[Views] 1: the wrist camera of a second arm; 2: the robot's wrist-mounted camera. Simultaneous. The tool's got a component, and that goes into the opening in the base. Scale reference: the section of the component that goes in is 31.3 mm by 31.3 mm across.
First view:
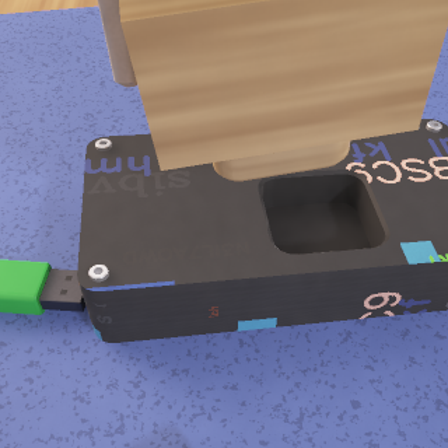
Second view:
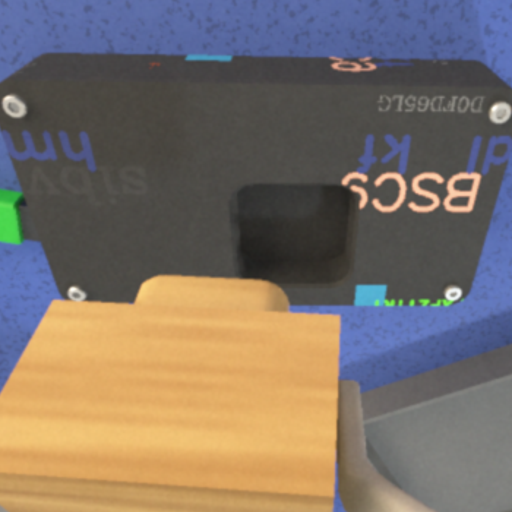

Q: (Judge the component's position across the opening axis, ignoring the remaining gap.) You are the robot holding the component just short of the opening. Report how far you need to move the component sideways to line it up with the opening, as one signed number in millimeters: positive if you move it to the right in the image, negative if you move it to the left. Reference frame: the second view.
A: +16.5 mm

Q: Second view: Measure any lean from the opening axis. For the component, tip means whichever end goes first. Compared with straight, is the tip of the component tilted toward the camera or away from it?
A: The tip is tilted 9° toward the camera.

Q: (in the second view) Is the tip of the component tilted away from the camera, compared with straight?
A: No

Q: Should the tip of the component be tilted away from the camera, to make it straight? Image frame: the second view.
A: Yes

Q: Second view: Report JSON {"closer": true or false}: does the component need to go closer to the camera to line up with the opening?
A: {"closer": true}

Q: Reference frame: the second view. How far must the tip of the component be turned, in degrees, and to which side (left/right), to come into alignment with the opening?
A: 5 degrees, left

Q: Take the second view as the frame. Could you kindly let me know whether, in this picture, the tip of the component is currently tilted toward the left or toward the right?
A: The tip is tilted toward the right.

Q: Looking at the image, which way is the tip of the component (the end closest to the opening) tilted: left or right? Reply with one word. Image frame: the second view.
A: right
